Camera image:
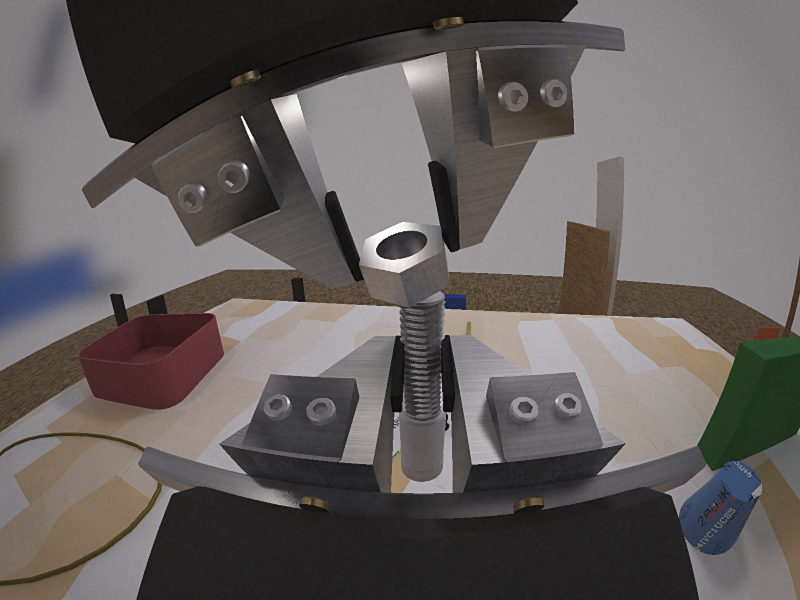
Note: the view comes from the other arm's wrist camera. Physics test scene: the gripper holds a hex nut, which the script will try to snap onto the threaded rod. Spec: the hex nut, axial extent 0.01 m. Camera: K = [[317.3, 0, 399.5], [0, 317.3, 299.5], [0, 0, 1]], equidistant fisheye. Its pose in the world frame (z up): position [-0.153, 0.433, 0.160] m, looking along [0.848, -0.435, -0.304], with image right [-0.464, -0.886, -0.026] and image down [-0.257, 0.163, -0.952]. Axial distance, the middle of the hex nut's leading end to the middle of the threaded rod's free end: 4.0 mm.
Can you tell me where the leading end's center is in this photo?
(410, 278)

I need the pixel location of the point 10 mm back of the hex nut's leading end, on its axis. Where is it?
(401, 245)

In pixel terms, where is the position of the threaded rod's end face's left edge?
(398, 295)

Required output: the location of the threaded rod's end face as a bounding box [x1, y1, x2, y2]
[398, 287, 444, 303]

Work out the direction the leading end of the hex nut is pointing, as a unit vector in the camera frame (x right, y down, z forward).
[0.23, 0.73, 0.64]

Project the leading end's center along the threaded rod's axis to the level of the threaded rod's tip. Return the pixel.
(411, 292)

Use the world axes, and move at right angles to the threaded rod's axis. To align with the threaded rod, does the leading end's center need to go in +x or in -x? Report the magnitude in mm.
-x, 2.9 mm

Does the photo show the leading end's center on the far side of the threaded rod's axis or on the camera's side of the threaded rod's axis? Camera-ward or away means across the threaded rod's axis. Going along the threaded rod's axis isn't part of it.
Far side

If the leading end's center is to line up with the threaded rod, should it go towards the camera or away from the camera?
Towards

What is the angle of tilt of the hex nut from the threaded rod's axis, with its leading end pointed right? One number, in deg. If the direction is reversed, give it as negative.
10.5

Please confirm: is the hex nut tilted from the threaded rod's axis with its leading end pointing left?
No

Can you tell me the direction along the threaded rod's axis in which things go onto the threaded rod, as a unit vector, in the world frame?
[0.04, -0.03, -1.00]

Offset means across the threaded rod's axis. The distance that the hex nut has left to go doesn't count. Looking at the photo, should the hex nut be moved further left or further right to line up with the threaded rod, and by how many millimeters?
Further right, 2.7 mm

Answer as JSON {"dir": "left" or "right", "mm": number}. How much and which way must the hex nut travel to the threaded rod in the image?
{"dir": "right", "mm": 2.7}

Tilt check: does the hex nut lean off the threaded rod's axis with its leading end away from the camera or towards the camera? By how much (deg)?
Away, 20.9°

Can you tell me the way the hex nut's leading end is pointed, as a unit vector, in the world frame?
[0.25, -0.37, -0.90]

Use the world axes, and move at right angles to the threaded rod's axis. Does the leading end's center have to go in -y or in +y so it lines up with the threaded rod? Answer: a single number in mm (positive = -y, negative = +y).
1.5

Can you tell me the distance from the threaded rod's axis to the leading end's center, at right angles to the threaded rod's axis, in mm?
3.3 mm
